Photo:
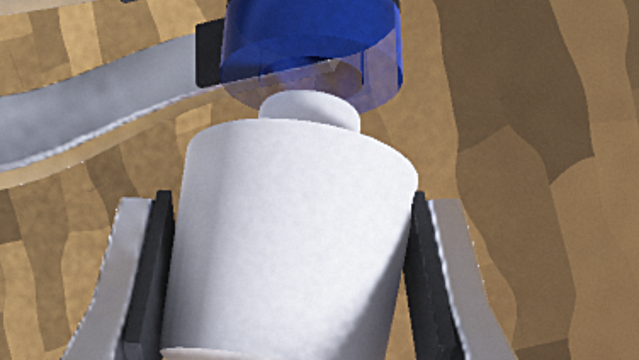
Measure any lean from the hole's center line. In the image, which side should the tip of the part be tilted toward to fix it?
Left
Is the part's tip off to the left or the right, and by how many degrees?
The right, 6°
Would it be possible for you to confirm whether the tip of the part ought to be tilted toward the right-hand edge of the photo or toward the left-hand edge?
It ought to be tilted toward the left-hand edge.
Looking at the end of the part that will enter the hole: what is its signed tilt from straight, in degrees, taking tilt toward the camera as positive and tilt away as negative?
-3°
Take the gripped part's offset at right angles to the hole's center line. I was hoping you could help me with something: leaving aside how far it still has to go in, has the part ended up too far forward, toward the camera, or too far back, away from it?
forward
